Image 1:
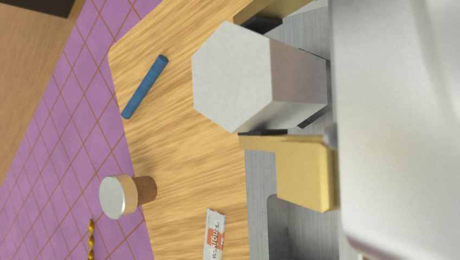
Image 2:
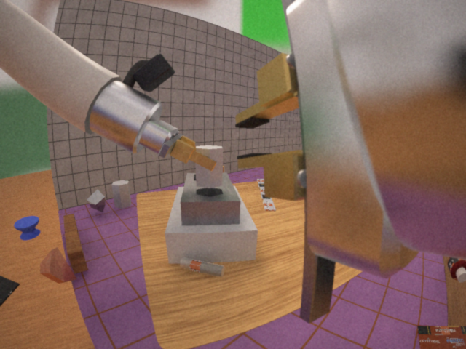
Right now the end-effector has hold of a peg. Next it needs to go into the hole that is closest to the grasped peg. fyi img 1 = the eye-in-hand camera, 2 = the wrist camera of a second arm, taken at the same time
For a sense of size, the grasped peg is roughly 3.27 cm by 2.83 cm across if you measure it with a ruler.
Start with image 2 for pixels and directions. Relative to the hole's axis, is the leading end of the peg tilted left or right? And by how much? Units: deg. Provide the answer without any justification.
0°
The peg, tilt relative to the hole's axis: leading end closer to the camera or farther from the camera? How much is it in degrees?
0°
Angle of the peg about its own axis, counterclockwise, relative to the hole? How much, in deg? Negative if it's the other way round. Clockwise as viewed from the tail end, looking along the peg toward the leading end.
0
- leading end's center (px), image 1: (291, 86)
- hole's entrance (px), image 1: (300, 88)
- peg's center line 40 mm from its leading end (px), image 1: (230, 77)
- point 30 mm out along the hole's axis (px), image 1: (263, 82)
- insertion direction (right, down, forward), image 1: [0.60, -0.04, 0.80]
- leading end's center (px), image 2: (209, 183)
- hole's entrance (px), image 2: (209, 191)
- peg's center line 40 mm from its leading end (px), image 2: (209, 148)
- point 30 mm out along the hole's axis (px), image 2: (209, 165)
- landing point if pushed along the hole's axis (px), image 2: (209, 191)
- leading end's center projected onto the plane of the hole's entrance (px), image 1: (301, 88)
